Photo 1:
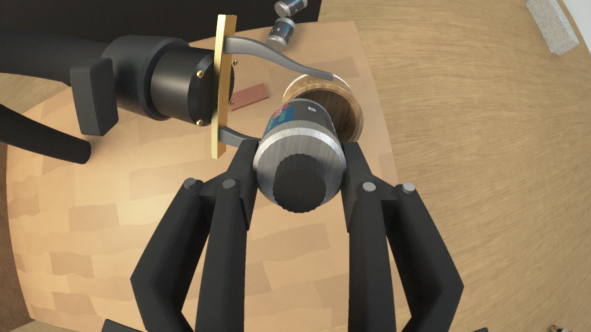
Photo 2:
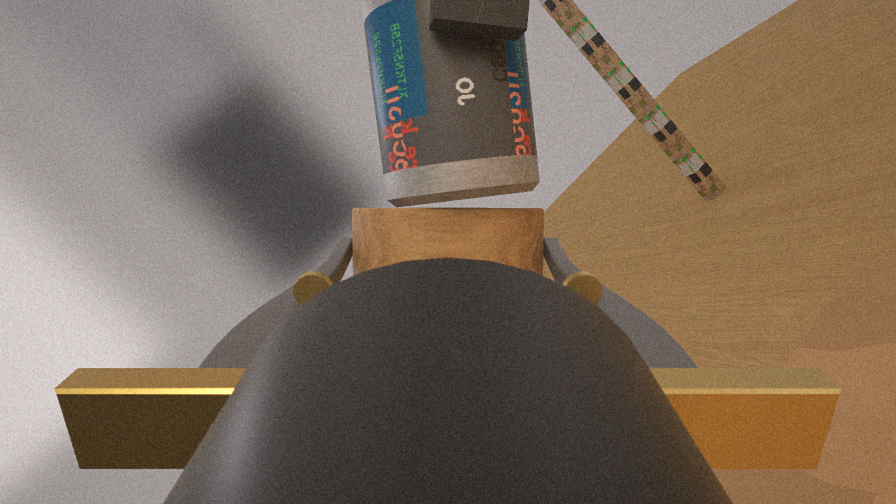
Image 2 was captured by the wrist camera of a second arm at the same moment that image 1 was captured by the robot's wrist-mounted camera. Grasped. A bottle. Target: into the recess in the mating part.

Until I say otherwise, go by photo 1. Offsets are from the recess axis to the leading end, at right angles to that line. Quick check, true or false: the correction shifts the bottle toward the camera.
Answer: True

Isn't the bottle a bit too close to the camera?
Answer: No

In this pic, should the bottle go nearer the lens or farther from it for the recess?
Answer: Nearer

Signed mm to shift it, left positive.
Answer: -13 mm

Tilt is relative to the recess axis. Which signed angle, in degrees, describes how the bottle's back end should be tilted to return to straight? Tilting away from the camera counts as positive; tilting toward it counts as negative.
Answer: +7°

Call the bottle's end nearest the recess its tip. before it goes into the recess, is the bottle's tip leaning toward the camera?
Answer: no
